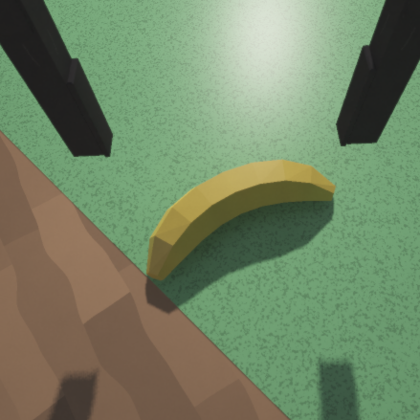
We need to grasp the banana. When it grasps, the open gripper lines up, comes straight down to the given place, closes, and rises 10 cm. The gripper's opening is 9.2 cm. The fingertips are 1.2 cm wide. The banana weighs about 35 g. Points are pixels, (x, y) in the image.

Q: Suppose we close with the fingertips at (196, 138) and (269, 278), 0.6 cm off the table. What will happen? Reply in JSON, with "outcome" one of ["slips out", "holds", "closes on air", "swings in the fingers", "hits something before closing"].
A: {"outcome": "holds"}
